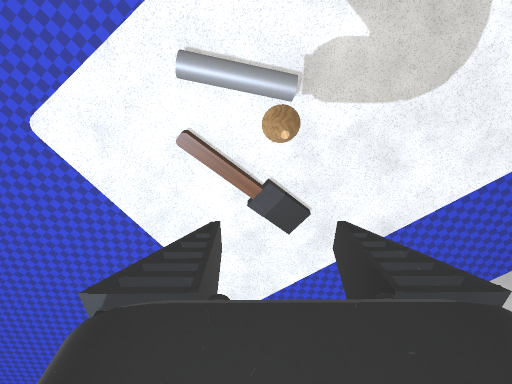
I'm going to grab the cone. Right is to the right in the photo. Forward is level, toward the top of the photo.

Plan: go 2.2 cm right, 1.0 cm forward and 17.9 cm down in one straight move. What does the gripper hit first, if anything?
Nothing
